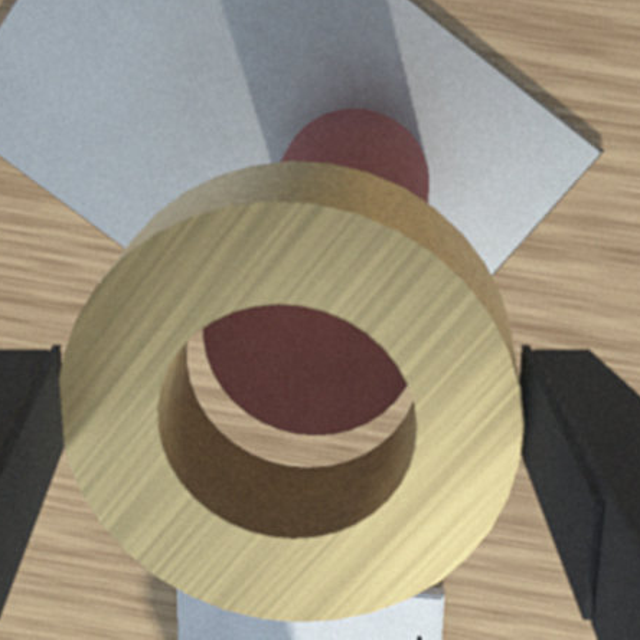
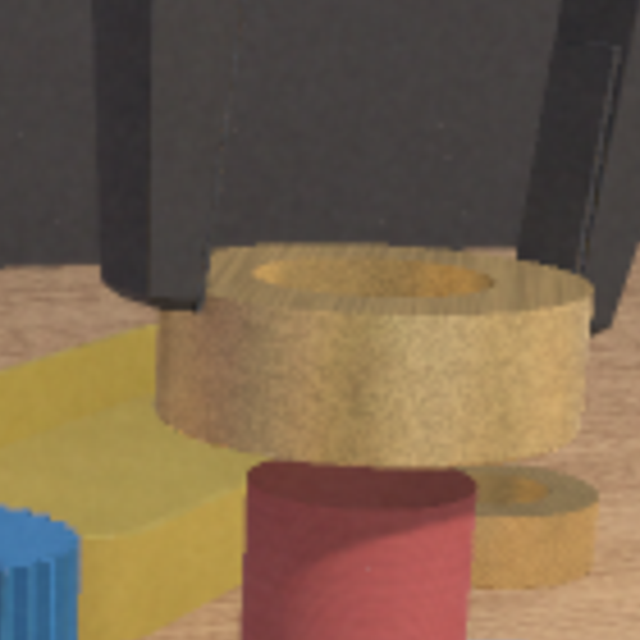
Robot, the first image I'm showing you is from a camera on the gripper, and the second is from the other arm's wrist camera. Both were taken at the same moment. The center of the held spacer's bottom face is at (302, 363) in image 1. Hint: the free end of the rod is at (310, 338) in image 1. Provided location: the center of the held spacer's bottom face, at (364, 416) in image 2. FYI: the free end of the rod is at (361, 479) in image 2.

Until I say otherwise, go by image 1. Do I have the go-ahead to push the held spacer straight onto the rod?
Yes. It's lined up and straight, so slide it straight on.
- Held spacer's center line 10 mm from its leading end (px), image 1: (290, 406)
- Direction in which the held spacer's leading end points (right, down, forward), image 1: [0.12, -0.35, 0.93]
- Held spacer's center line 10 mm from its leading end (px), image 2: (371, 316)
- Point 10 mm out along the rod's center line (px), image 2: (366, 381)
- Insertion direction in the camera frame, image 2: [-0.02, 0.95, 0.32]
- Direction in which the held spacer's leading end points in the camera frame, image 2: [-0.02, 0.95, 0.32]
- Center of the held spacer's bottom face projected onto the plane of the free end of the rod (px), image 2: (361, 480)
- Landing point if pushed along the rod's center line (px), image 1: (309, 338)
